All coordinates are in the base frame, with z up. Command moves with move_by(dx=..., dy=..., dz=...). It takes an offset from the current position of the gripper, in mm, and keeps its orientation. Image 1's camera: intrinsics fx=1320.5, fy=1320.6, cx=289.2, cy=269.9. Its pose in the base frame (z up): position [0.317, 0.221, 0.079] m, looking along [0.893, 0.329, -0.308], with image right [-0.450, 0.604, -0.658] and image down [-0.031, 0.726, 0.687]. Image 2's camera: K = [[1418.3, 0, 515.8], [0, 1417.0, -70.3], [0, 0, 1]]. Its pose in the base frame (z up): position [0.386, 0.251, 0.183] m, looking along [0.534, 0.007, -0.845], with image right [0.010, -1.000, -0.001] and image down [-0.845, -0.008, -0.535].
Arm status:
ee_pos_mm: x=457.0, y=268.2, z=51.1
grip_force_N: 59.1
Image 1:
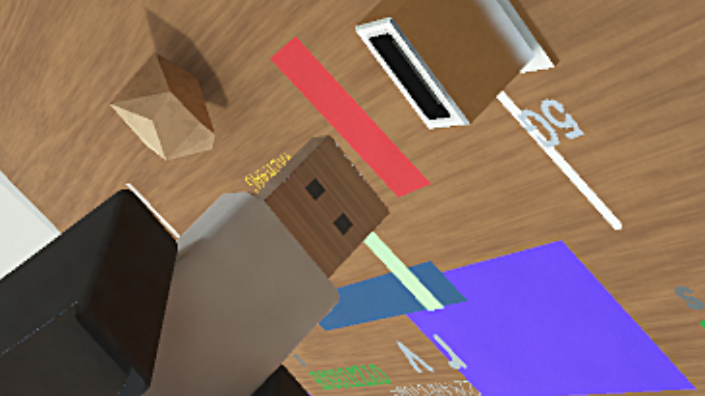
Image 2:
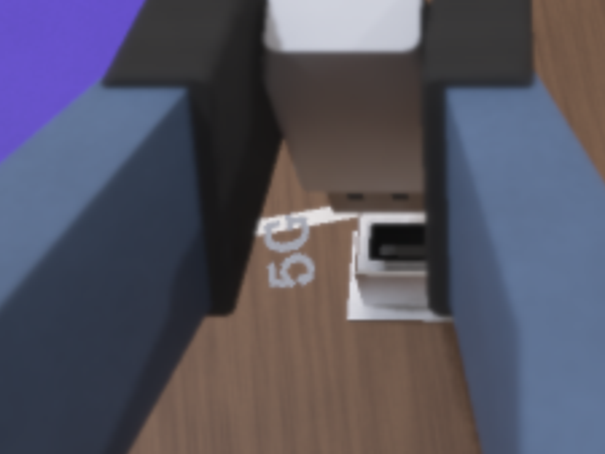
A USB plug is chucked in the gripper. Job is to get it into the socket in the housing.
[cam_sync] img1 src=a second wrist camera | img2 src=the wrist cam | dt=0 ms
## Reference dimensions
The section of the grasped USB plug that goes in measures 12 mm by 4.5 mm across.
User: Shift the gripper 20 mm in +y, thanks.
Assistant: move_by(dx=0.0, dy=20.0, dz=0.0)
